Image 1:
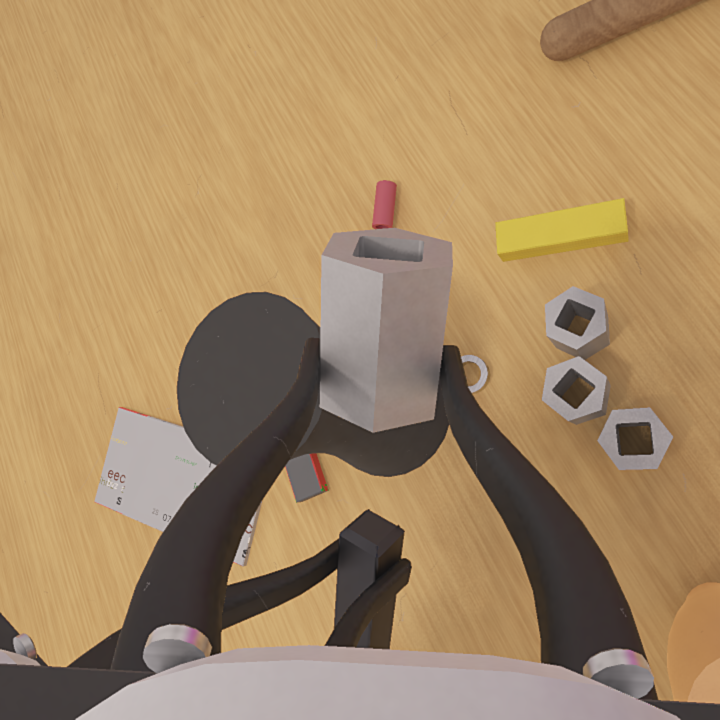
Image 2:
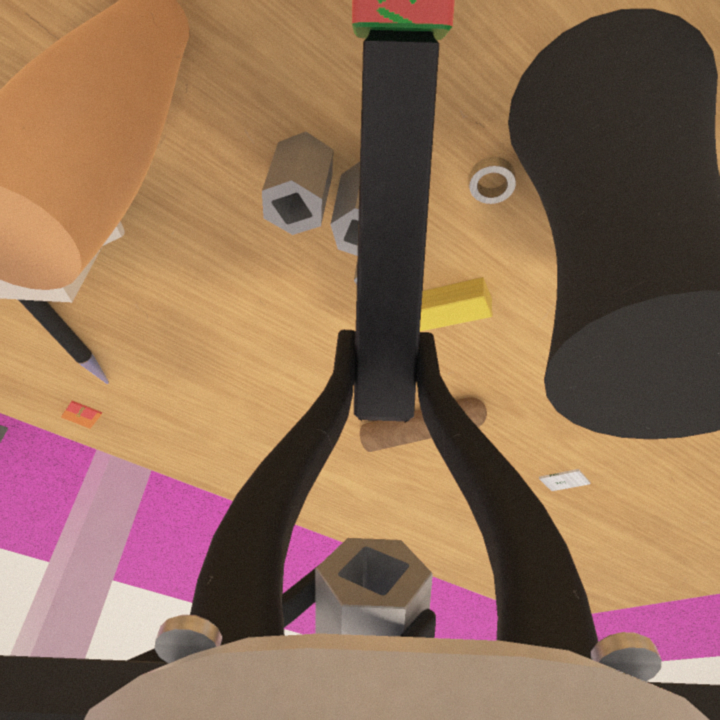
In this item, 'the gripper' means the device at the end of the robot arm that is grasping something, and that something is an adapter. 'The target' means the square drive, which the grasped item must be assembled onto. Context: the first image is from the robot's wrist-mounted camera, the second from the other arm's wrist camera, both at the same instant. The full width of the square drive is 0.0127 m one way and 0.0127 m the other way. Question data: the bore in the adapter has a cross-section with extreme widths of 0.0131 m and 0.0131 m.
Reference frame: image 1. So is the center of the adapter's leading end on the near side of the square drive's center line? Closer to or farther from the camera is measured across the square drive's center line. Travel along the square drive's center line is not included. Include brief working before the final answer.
Image 1: leading end at (379, 396), square drive at (372, 526)
Image 2: leading end at (374, 569), square drive at (383, 411)
Let g be the gap along the axis, d the offset away from image 1's camera, and s the offset to the right in image 1
s ≈ -1.3 mm
In image 1 it looks 27.8 mm out along the axis: 0.73 g + 0.68 d = 27.8
In image 2 it looks 37.8 mm out along the axis: 0.89 g - 0.39 d - 0.23 s = 37.8
Solving: g = 40.8 mm, d = -3.0 mm
Answer: Yes
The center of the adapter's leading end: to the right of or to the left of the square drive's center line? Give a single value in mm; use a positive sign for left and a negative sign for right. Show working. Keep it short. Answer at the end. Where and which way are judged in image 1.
Leading end at (379, 396), square drive at (372, 526)
Gap along the axis ≈ 40.7 mm
Pushed straight on, it lands at (367, 534)
Its miss has a component of 4.9 px left
Scale that way ≈ 3.92 px/mm
Offset = 4.9 / 3.92 = 1.3 mm
Answer: 1.3
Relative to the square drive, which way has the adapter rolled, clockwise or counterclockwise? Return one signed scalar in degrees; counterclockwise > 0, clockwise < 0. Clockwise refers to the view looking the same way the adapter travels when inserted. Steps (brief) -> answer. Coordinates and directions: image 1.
Across its leading end, its midline runs from (325, 391) to (434, 402)
Matched to the square drive, that would run from (337, 378) to (425, 417)
So it's rolled about 30° counterclockwise
Answer: 30
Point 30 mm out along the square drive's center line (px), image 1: (381, 430)
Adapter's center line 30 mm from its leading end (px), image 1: (388, 268)
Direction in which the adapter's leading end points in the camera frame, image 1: [-0.04, 0.87, 0.49]
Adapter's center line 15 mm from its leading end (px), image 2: (371, 619)
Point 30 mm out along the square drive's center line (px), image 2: (377, 524)
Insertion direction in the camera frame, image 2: [0.03, -0.93, -0.37]
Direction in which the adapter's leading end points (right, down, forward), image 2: [0.03, -0.94, -0.35]
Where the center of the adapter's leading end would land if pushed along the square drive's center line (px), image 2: (381, 417)
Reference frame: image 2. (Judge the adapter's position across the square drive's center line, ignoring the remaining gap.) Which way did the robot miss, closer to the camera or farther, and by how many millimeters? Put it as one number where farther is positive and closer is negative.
-3.0 mm
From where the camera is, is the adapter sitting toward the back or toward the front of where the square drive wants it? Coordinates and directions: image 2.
front
